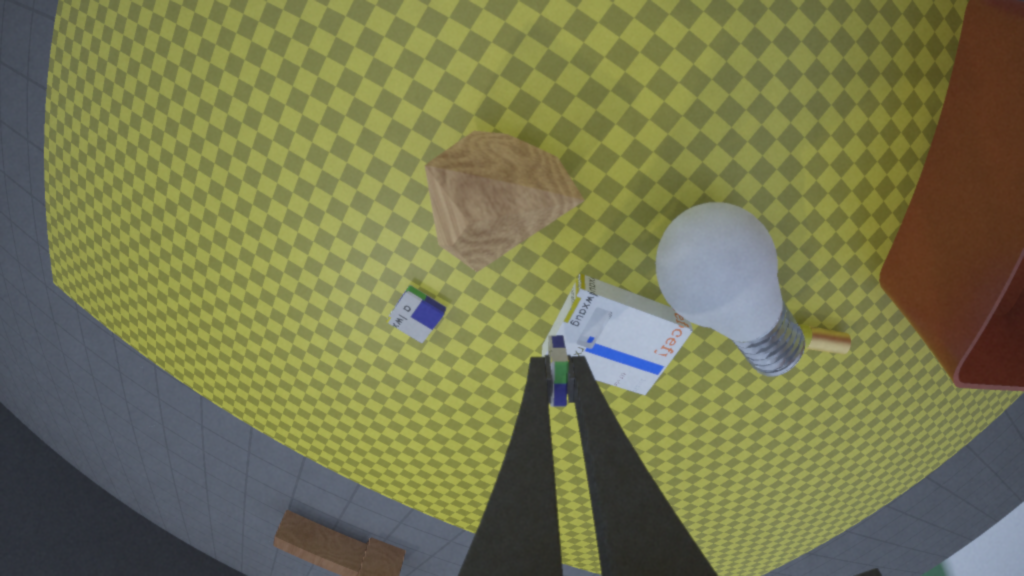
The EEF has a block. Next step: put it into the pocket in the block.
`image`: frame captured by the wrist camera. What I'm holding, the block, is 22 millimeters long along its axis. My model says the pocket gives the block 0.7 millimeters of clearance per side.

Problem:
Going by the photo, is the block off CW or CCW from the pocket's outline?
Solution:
It's off 21.2° CCW.
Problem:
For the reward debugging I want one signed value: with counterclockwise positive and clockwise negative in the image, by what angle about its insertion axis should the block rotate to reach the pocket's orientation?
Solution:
-21.2°
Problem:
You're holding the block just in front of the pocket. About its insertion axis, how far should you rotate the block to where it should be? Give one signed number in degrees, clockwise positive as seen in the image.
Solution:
+21.2°
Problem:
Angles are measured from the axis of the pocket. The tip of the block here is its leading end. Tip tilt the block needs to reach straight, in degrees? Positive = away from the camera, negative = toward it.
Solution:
-12.2°
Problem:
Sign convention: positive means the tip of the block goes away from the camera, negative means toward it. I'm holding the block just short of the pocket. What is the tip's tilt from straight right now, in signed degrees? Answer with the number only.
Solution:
12.2
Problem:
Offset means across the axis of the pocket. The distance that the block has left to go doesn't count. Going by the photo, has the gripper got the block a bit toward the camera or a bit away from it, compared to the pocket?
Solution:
A bit away from the camera, 5.7 mm.
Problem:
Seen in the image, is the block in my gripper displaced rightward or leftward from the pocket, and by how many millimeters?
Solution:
Leftward, 15.3 mm
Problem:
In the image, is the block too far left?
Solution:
Yes
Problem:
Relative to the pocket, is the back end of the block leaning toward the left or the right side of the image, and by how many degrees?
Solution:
Toward the right side, 5.9 degrees
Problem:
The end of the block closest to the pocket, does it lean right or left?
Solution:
It leans left.
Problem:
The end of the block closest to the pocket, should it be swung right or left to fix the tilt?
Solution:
It should be swung right.
